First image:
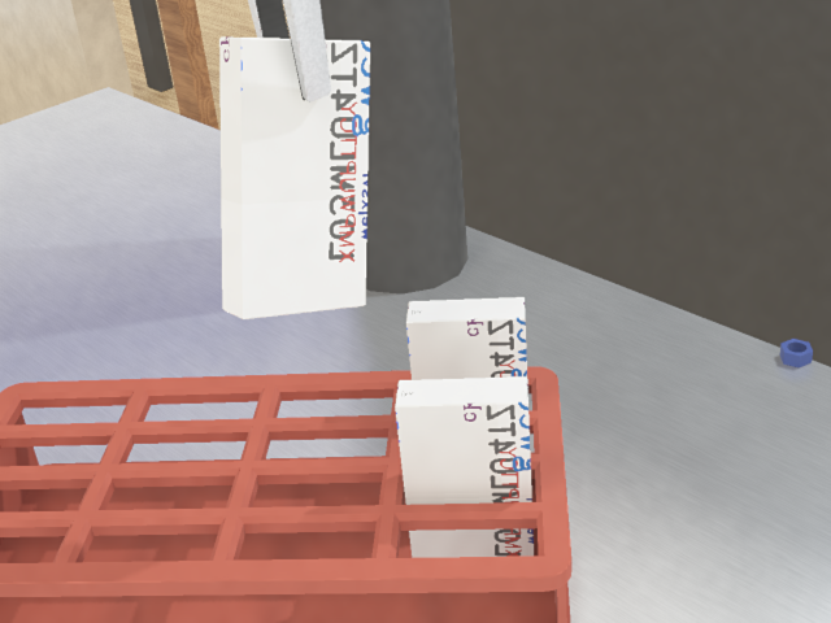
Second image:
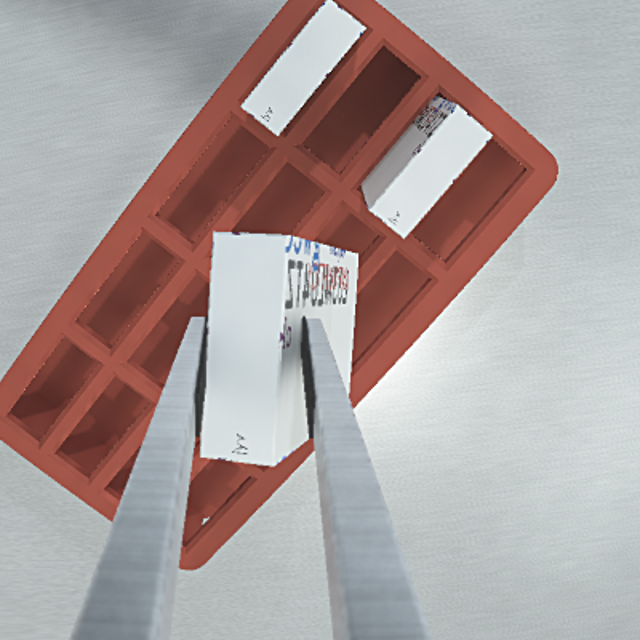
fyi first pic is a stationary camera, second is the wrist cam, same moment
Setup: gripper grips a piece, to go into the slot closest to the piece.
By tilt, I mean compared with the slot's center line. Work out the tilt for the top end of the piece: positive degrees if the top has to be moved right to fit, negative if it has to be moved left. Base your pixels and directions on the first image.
-9°
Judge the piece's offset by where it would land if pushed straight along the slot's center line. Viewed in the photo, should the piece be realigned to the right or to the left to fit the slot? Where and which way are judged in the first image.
Left
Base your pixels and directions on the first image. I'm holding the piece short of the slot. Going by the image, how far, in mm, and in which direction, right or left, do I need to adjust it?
2.8 mm, left
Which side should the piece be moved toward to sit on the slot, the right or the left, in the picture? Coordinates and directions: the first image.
left
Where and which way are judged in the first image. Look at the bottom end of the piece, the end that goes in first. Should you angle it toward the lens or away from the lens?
away
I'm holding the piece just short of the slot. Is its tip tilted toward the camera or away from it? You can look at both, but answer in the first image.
Toward the camera.
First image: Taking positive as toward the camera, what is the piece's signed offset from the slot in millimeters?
+1.0 mm
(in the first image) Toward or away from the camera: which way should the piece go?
Away from the camera
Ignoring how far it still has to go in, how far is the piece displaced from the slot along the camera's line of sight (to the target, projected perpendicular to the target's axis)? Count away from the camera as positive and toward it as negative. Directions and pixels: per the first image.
-1.0 mm
